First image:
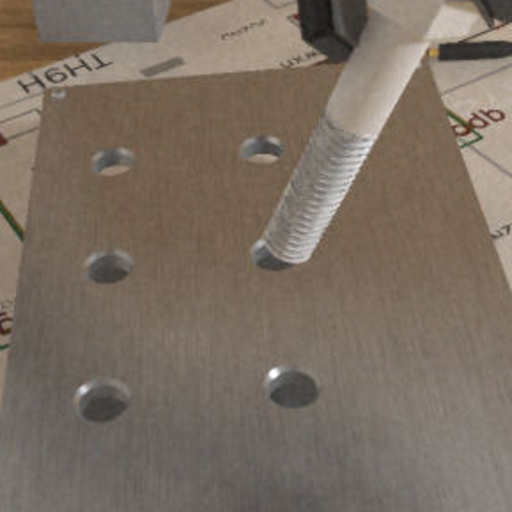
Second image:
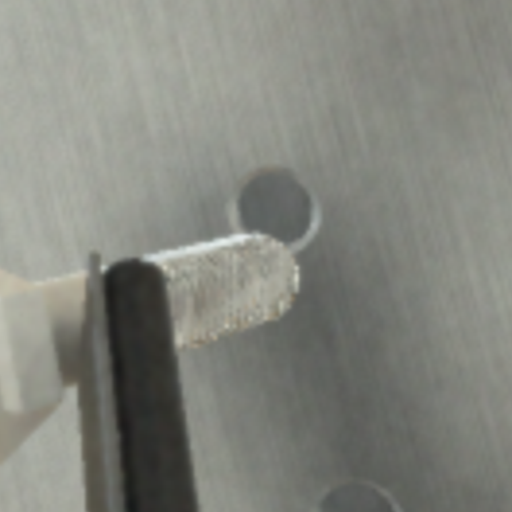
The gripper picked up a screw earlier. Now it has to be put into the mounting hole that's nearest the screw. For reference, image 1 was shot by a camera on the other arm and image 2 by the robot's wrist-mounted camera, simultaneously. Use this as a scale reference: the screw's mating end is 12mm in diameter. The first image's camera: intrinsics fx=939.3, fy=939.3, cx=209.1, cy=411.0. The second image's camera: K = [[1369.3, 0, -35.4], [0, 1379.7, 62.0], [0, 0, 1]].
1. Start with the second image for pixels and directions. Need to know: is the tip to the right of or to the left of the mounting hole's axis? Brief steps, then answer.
Tip at (260, 275), mounting hole at (273, 211)
Gap along the axis ≈ 42.3 mm
Pushed straight in, it lands at (285, 239)
Its miss has a component of 12.5 px to the right
Scale that way ≈ 6.19 px/mm
Offset = 12.5 / 6.19 = 2.0 mm
Final answer: Right
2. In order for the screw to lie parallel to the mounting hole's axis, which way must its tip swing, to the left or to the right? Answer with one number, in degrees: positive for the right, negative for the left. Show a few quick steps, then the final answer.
Tip at (260, 275)
50 mm back along its center line: (40, 338)
If it were straight, that would be at (210, 346)
The difference has a component of 176.4 px to the left
At about 9.49 px/mm, that's 176.4 / 9.49 = 18.6 mm
Its rear end leans asin(18.6 / 50) = 22° that way, so its tip points to the right
Final answer: -22
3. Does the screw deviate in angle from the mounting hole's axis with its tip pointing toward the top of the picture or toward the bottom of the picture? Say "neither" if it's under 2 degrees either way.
neither
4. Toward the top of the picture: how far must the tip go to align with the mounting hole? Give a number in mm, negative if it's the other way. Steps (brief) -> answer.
Tip at (260, 275), mounting hole at (273, 211)
Gap along the axis ≈ 42.3 mm
Pushed straight in, it lands at (285, 239)
Its miss has a component of 27.5 px toward the bottom of the picture
Scale that way ≈ 6.1 px/mm
Offset = 27.5 / 6.1 = 4.5 mm
Final answer: 4.5
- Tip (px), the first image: (286, 244)
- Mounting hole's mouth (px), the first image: (292, 386)
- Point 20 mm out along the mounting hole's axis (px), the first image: (292, 330)
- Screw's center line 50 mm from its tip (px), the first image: (387, 53)
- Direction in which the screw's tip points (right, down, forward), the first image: [-0.30, 0.56, 0.77]
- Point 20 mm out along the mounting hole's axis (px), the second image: (261, 224)
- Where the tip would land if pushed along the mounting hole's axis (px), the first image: (287, 372)
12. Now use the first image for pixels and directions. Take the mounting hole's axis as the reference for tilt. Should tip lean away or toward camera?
toward
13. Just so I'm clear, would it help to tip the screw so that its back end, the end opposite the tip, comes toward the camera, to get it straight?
No
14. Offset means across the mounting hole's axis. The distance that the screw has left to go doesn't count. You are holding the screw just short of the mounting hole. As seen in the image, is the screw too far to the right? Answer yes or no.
No
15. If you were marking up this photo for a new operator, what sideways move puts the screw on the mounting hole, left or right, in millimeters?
Right, 1.2 mm
